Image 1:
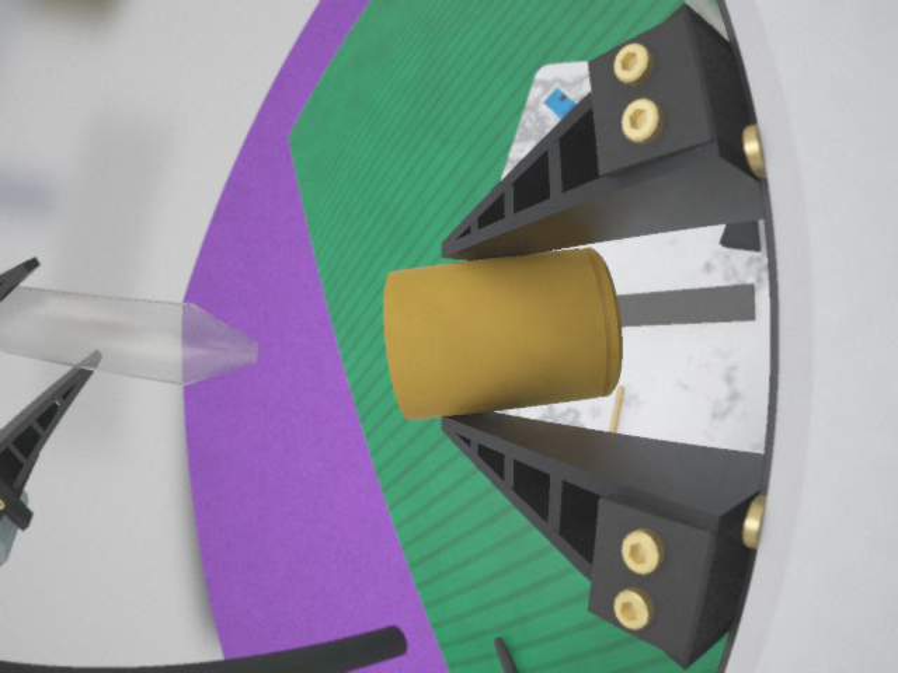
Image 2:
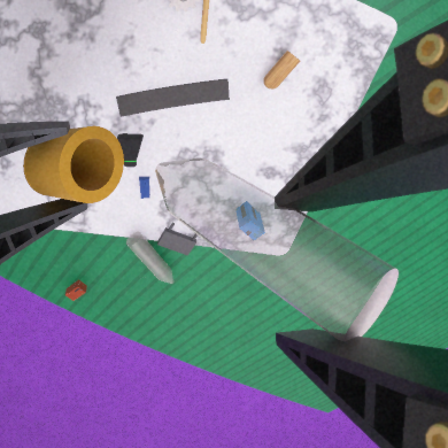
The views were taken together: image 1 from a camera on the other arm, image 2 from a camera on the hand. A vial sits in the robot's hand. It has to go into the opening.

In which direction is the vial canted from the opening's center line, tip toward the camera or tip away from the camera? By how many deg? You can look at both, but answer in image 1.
12° away
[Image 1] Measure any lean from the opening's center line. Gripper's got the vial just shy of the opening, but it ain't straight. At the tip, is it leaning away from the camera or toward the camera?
Away
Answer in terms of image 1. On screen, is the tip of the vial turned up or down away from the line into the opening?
down
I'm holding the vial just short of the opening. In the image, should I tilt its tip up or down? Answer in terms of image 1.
Up
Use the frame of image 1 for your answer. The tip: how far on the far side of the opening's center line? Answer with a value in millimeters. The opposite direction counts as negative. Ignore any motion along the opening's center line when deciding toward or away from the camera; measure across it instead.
+5.1
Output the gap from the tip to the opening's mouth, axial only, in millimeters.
43.2
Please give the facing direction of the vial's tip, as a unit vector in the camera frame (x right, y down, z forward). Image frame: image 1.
[0.99, 0.11, 0.12]
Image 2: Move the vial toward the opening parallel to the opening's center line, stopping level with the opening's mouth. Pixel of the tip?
[103, 166]
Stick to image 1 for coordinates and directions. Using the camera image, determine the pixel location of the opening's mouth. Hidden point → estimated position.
[402, 345]
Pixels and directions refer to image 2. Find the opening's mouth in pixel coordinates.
[93, 164]
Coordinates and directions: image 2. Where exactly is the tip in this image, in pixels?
[161, 169]
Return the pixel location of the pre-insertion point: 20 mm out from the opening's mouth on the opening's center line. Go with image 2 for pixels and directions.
[116, 165]
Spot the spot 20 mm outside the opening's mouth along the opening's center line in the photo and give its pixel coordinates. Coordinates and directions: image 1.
[325, 355]
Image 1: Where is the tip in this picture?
[254, 353]
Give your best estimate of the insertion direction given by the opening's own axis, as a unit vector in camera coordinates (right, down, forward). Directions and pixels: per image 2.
[-0.86, -0.23, 0.46]
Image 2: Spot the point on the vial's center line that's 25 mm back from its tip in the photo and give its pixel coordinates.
[199, 193]
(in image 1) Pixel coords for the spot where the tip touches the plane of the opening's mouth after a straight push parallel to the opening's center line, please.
[405, 334]
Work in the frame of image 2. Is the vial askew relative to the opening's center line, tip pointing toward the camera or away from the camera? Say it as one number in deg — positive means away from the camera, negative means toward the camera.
+6
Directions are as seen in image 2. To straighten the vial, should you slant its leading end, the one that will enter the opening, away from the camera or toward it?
toward
